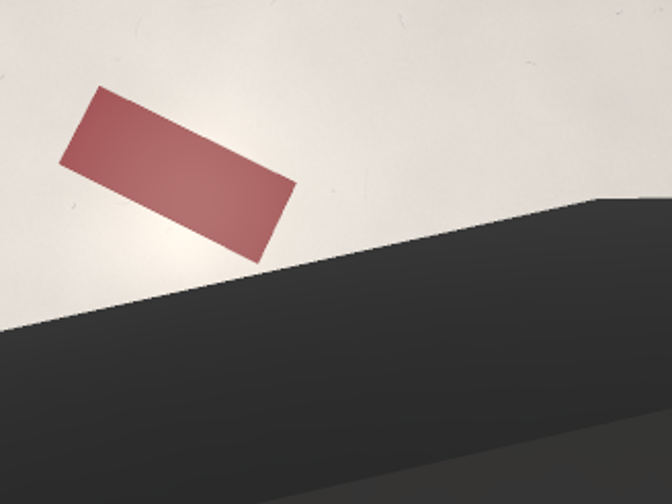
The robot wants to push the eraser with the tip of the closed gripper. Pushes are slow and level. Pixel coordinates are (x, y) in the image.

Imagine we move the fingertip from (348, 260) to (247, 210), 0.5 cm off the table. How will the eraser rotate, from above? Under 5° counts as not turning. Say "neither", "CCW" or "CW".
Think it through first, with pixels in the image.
In the image, it goes mostly left.
The center of mass is at (177, 174).
The push's line passes through the center of mass.
Pushing left, through the center of mass, slides it with almost no turn.
Answer: neither
